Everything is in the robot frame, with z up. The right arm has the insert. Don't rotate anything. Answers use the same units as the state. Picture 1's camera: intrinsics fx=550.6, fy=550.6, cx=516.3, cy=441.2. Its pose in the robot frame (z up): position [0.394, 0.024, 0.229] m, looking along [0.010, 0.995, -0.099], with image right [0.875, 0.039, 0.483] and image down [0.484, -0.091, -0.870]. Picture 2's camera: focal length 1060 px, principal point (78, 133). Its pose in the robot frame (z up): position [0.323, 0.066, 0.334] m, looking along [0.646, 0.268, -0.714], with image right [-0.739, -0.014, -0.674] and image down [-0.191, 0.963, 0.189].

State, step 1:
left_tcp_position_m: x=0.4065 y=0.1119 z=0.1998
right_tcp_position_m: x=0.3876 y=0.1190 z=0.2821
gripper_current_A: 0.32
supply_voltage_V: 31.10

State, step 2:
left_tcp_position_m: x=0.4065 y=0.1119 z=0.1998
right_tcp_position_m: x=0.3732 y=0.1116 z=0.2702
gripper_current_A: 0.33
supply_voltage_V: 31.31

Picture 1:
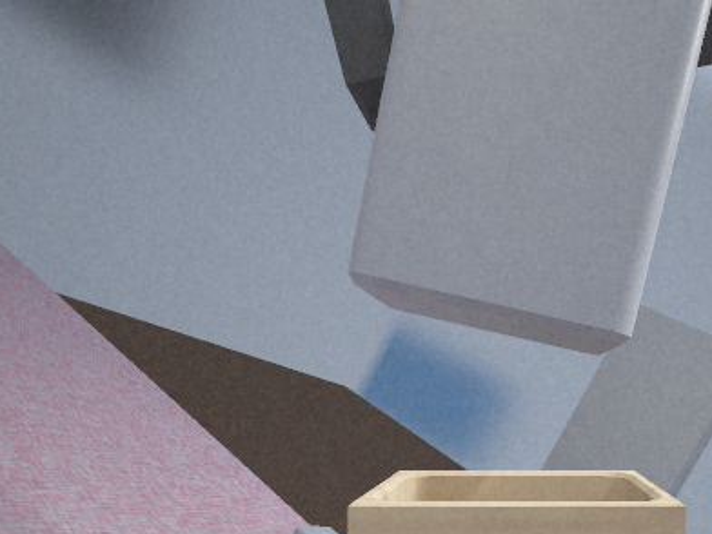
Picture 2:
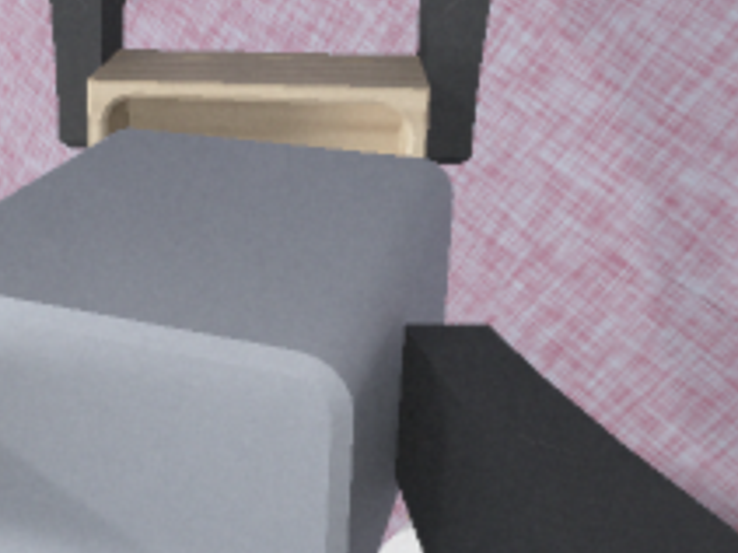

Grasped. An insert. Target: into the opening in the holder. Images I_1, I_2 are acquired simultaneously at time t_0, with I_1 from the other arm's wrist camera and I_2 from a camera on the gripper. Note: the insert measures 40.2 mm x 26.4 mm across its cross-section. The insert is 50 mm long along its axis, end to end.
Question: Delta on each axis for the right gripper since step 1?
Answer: x=-0.0144 y=-0.0074 z=-0.0119

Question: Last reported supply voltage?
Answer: 31.31 V
